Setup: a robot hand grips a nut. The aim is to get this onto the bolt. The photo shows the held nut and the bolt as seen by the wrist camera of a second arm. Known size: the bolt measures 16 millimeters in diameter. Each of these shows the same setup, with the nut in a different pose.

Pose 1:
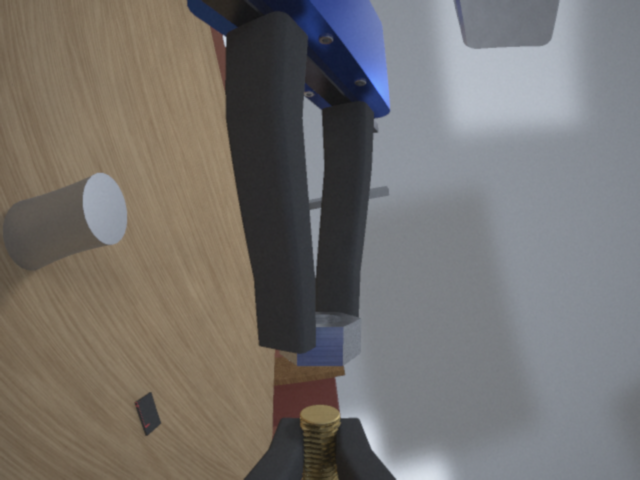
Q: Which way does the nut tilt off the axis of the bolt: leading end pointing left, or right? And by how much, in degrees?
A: 0°
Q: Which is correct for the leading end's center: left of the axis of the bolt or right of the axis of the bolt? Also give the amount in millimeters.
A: 0.0 mm
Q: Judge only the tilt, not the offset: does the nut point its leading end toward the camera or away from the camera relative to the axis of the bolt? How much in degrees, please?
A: 0°
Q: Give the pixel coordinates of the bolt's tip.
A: (320, 413)
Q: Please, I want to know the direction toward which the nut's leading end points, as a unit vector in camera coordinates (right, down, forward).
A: [0.00, 1.00, -0.03]

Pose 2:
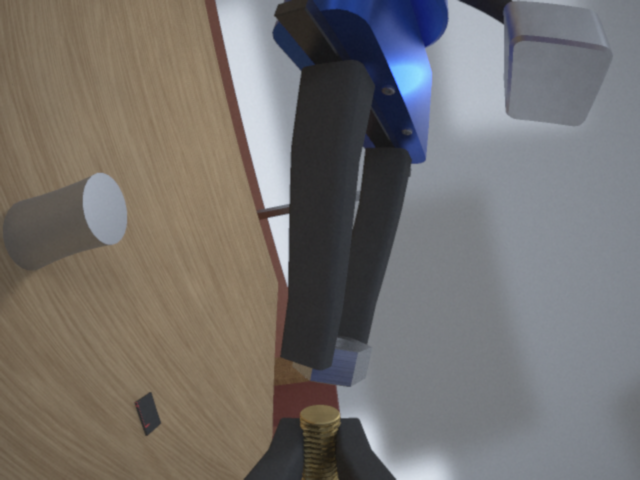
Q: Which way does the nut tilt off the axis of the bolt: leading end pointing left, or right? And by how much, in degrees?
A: left, 10°
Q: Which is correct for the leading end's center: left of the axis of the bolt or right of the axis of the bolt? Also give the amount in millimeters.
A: right, 3.4 mm
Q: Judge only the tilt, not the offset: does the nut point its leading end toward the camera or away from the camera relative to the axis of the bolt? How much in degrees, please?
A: toward, 4°
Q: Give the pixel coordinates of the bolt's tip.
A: (320, 413)
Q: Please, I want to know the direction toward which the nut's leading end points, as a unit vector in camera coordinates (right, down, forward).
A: [-0.18, 0.98, -0.09]

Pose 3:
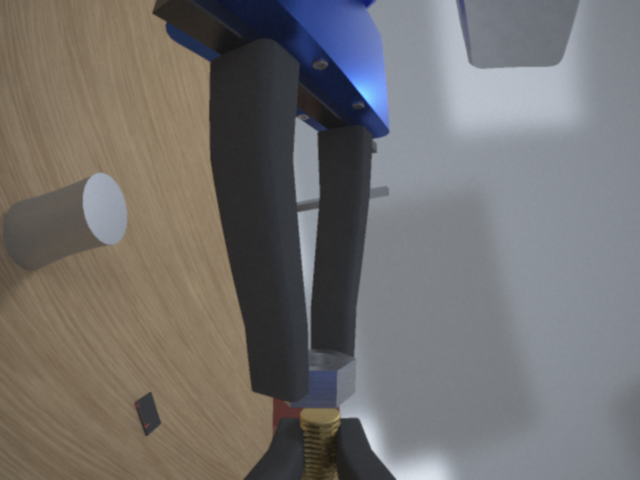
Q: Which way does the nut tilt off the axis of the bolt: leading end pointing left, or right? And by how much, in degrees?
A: left, 1°
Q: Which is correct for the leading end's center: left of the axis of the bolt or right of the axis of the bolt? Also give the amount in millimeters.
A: left, 2.2 mm
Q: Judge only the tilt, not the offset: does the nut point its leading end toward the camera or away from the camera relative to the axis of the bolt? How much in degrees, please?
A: toward, 2°
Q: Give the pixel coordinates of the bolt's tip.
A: (320, 413)
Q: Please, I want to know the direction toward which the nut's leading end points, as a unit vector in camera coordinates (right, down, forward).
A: [-0.01, 1.00, -0.08]

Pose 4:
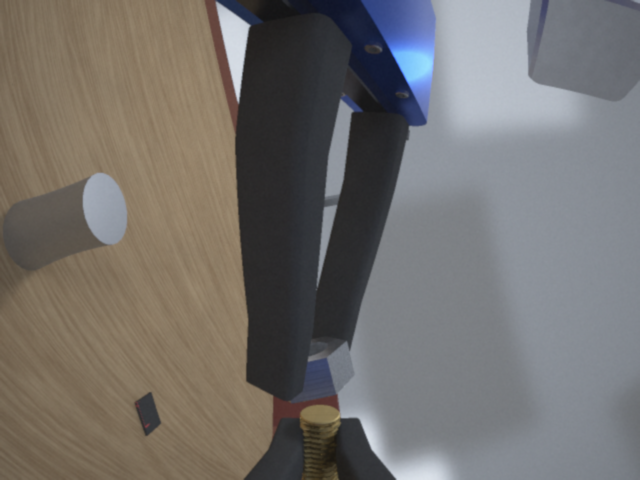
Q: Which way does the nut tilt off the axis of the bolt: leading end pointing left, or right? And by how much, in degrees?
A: right, 13°
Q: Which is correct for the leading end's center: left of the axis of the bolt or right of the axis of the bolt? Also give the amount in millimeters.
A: left, 2.0 mm
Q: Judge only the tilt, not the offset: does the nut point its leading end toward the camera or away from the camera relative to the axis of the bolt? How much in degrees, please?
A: 0°
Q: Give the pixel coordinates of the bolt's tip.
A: (320, 413)
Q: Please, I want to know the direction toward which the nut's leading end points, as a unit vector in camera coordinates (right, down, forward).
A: [0.23, 0.97, -0.03]

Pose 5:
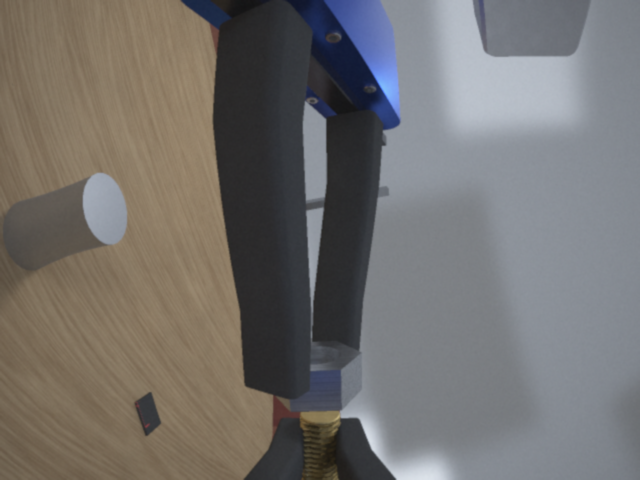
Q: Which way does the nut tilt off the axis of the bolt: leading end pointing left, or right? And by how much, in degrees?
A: right, 2°
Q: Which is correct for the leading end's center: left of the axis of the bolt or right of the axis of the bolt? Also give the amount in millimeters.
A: left, 1.2 mm
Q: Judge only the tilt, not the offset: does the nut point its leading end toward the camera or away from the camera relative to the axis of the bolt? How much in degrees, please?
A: away, 2°
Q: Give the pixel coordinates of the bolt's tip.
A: (320, 413)
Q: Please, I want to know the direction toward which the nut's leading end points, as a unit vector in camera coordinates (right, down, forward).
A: [0.04, 1.00, 0.01]

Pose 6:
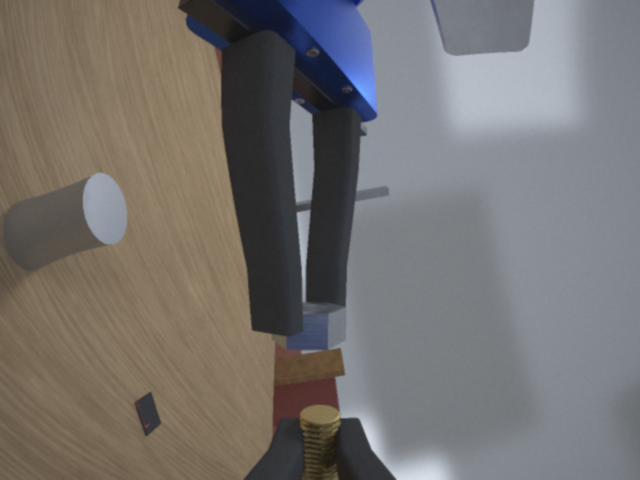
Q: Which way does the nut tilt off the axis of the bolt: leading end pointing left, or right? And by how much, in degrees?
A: 0°
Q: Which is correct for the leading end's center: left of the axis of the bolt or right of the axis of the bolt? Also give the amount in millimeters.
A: left, 4.3 mm
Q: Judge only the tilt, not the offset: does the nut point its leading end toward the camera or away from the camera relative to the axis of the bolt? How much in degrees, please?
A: 0°
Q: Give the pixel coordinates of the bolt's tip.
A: (320, 413)
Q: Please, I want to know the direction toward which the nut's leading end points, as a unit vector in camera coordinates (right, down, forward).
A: [0.00, 1.00, -0.03]

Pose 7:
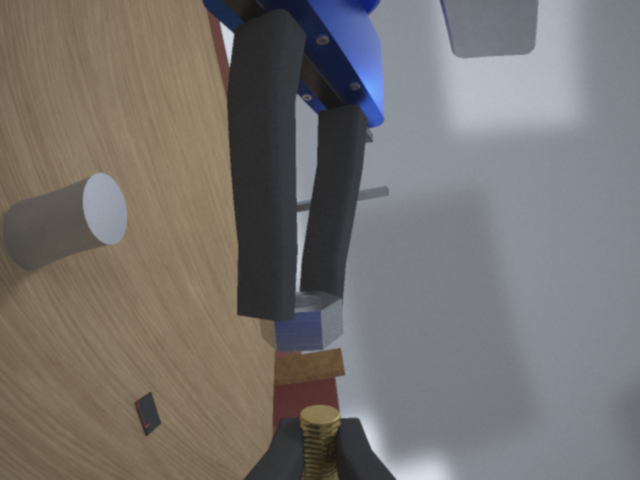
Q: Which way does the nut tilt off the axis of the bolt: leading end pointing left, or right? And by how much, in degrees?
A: right, 4°
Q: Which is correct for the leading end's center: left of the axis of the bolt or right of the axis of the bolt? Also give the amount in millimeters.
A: left, 6.4 mm
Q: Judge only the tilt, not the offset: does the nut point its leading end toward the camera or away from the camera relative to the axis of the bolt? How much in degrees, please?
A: away, 7°
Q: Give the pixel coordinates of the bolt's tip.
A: (320, 413)
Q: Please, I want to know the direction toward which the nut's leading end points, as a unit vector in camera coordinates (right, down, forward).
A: [0.06, 0.99, 0.09]
